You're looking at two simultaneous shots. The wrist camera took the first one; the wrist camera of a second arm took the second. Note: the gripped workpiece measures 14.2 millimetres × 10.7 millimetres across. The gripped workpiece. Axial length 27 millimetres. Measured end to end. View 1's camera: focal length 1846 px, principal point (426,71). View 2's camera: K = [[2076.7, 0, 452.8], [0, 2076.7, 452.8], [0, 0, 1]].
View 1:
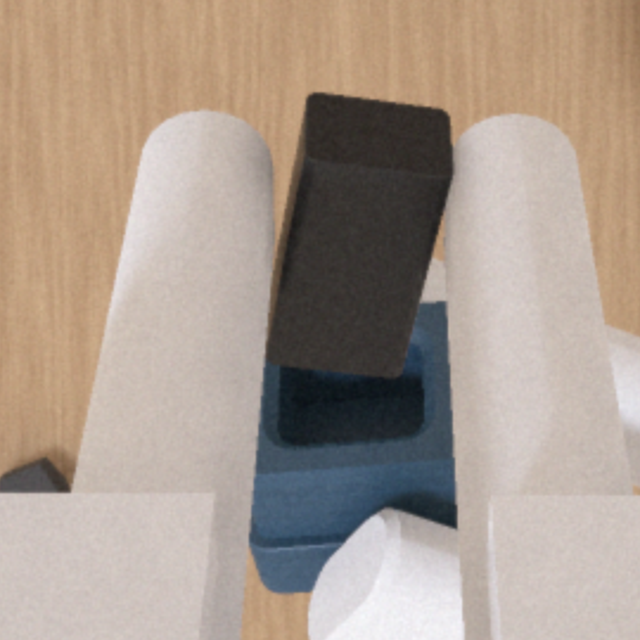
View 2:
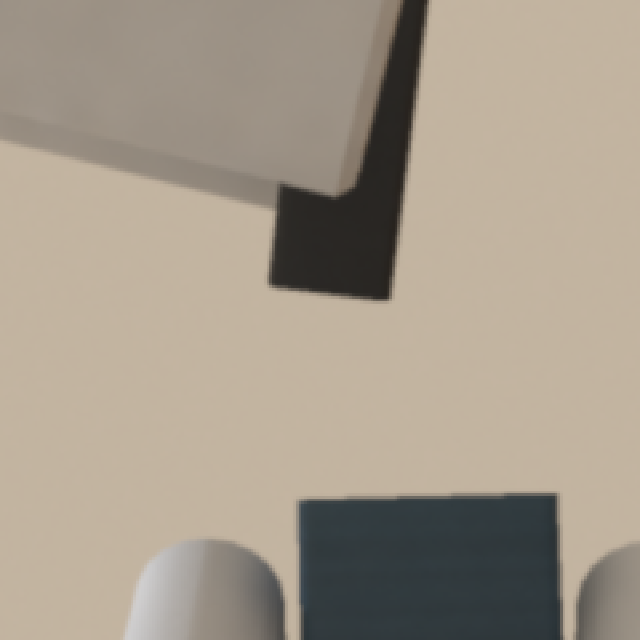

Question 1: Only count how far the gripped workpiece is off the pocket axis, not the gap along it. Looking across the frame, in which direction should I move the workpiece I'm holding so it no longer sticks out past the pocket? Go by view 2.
To the right.
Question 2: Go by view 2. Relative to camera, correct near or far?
Far
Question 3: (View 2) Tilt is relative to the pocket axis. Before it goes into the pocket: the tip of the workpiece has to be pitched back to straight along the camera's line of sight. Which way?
Toward the lens
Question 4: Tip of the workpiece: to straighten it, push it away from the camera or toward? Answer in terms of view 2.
Toward
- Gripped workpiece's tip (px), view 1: (333,335)
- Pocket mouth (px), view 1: (349,385)
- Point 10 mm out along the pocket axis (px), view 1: (337,333)
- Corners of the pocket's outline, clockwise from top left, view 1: (278,343), (421,331), (423,428), (274,440)
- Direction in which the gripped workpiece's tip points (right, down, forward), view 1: [-0.19, 0.79, 0.59]
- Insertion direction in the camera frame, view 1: [0.11, 0.70, 0.71]
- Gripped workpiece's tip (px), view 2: (330,286)
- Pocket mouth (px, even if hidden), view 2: (422,508)
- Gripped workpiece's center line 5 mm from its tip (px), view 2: (337,230)
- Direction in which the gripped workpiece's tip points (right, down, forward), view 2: [-0.13, 0.97, 0.18]
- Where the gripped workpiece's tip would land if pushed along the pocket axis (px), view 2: (335,509)
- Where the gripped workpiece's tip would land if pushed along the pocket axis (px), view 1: (359,441)
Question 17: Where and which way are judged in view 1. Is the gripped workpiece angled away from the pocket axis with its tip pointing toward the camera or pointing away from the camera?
Toward
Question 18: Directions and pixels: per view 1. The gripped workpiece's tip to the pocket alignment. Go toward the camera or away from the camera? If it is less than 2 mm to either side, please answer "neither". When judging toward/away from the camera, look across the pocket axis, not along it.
Away
